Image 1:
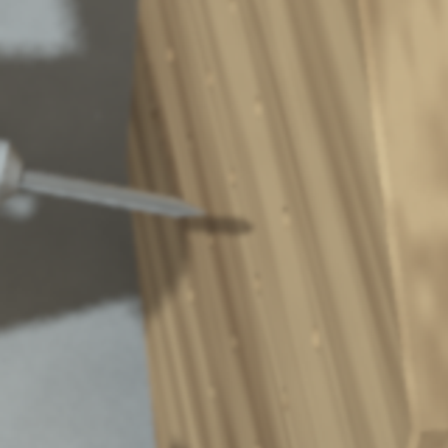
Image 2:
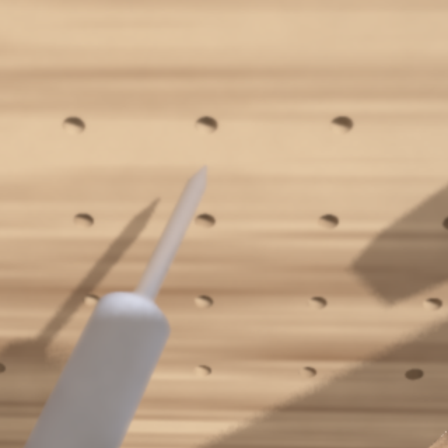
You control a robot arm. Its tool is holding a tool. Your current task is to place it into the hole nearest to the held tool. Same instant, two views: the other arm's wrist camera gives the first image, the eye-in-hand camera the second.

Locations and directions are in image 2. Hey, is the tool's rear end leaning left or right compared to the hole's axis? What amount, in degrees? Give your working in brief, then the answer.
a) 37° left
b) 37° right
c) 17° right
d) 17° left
Tip at [205, 166]
30 mm back along its center line: [99, 390]
If it were straight, that would be at [202, 404]
The difference has a component of 103.3 px left
At about 11.68 px/mm, that's 103.3 / 11.68 = 8.8 mm
Its rear end leans asin(8.8 / 30) = 17° that way, so its tip points right
=> d

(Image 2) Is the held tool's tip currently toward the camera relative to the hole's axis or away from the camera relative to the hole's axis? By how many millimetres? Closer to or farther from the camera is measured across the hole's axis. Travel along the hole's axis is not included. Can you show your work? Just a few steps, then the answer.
Image 2: tip at [205, 166], hole at [206, 125]
Image 1: tip at [205, 212], hole at [285, 218]
Let g be the gap along the axis, d the offset away from image 2's camera, and s the offset to the right in image 2
s ≈ 0.0 mm
In image 2 it looks 4.1 mm out along the axis: 0.64 g + 0.77 d = 4.1
In image 1 it looks 8.2 mm out along the axis: 0.96 g + 0.25 d - 0.15 s = 8.2
Solving: g = 9.1 mm, d = -2.3 mm
=> Toward, 2.3 mm

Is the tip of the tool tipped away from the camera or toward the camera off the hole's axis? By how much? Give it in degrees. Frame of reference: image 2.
0°
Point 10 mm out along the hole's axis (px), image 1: [194, 224]
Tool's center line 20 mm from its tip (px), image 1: [19, 177]
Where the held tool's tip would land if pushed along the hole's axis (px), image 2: [206, 108]
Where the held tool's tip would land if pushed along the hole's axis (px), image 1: [290, 206]
